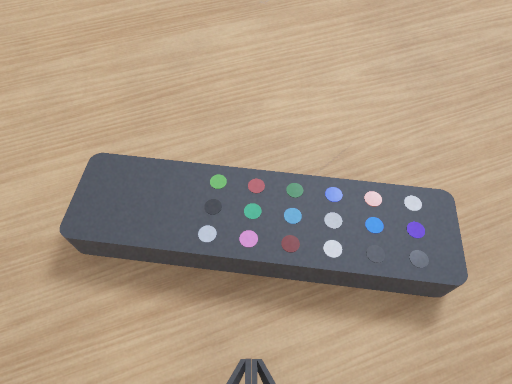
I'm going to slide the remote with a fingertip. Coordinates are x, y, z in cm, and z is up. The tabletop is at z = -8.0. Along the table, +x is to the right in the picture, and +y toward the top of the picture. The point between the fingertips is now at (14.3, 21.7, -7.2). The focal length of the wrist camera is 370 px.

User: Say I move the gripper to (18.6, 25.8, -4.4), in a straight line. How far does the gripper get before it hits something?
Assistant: All the way
